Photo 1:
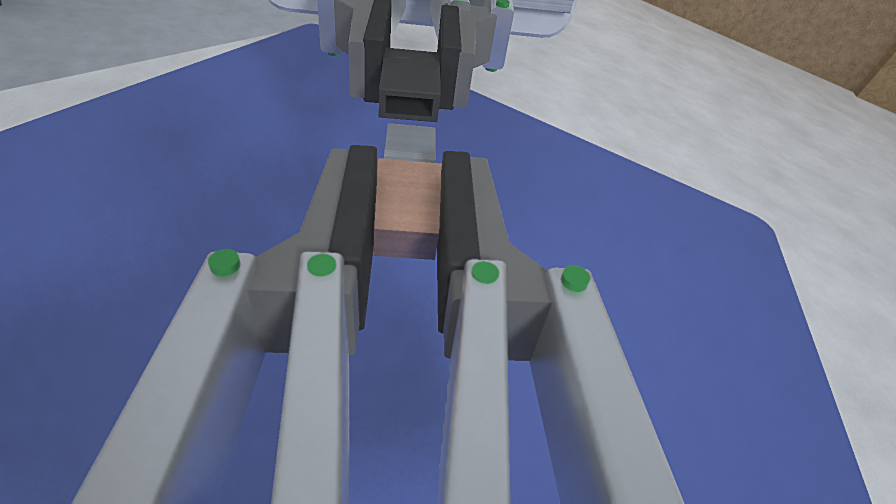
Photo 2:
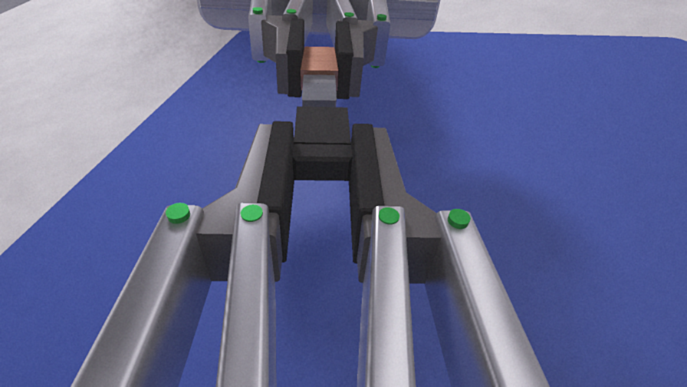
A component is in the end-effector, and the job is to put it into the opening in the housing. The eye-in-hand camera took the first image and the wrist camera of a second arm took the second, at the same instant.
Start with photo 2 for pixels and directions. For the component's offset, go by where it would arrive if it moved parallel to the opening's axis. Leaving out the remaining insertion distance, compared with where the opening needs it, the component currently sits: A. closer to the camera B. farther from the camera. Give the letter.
B
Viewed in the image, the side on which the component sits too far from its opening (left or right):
Left
